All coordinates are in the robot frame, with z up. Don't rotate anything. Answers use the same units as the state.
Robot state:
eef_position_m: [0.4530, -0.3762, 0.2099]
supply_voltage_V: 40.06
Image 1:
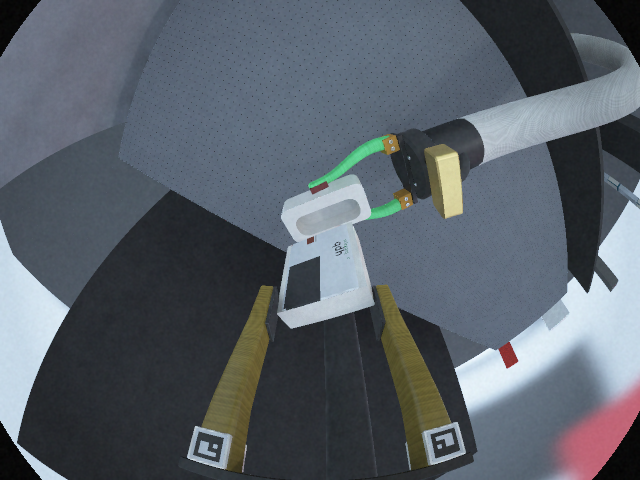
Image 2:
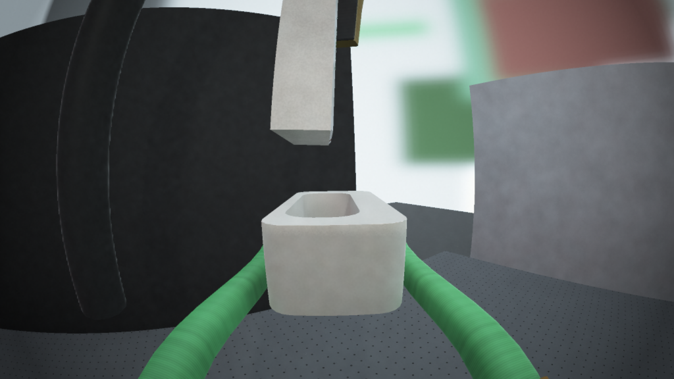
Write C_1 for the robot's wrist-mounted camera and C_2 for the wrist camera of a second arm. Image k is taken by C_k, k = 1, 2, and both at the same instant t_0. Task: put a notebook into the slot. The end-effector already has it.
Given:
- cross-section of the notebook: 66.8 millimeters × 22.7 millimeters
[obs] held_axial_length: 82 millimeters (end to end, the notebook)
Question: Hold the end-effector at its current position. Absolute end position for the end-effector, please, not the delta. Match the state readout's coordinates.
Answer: [0.4530, -0.3762, 0.2099]
